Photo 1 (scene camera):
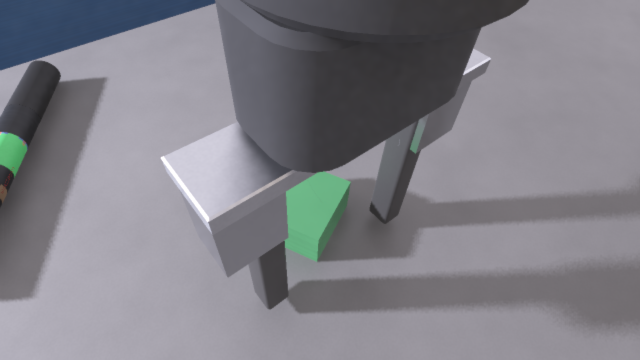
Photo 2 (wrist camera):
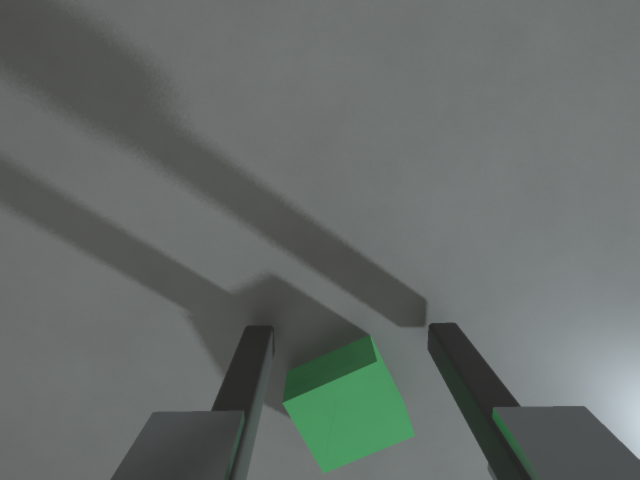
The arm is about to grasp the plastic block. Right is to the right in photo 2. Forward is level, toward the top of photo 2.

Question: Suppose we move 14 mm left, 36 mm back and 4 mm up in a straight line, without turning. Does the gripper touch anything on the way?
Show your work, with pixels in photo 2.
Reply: Path of the gripper's tip: [351, 338] to [310, 436]
Height above the table: 5 mm to 10 mm
After 22 mm, a finger hits the plastic block at [409, 426].
Answer: Yes
